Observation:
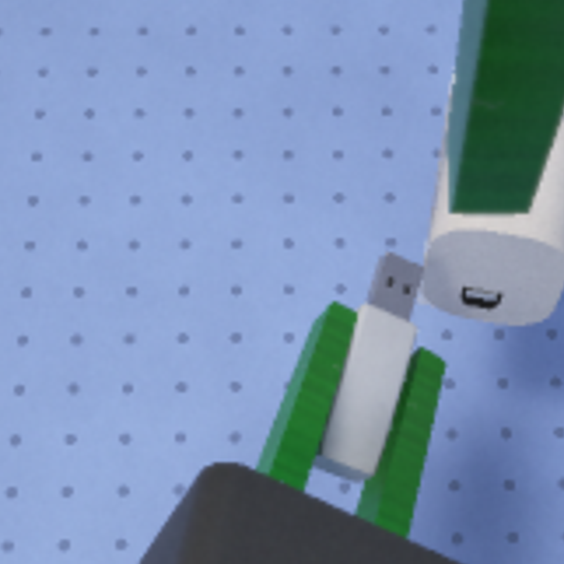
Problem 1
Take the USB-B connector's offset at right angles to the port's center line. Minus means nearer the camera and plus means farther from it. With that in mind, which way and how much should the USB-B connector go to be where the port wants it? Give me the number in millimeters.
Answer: +21.3 mm

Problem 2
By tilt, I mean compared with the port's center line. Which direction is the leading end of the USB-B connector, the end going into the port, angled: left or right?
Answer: right

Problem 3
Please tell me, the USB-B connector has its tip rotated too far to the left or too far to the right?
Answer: Too far to the right.

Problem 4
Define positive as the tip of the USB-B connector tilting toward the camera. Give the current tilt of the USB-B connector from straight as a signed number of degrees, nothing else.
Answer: 4

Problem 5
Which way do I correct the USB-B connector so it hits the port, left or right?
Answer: right

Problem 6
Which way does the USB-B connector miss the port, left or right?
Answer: left

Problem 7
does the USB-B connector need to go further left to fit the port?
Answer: no
